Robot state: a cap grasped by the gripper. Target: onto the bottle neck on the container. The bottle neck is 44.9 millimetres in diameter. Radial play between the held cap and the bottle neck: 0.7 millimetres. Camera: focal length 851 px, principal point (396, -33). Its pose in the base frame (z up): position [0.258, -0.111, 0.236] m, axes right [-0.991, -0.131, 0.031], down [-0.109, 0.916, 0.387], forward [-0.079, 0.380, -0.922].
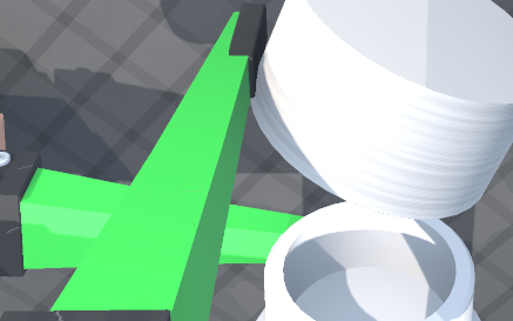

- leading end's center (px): (372, 125)
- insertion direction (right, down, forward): [-0.02, 0.92, 0.40]
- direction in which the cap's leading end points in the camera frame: [-0.39, 0.84, 0.37]
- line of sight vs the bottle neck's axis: 47 degrees
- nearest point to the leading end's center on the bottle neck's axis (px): (371, 126)
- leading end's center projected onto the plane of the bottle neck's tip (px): (370, 264)
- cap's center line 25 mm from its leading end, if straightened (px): (373, 12)

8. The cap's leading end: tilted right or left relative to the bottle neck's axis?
left

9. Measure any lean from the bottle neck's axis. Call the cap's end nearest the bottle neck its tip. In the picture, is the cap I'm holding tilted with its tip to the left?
Yes

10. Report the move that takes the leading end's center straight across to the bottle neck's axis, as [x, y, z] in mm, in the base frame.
[0.1, 0.0, 0.4]

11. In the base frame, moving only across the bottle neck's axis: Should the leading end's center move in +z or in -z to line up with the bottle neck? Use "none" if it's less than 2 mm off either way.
none

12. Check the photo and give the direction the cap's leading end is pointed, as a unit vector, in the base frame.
[0.26, 0.96, -0.03]

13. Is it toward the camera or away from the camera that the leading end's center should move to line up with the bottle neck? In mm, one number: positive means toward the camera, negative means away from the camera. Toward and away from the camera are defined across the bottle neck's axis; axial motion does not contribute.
0.4
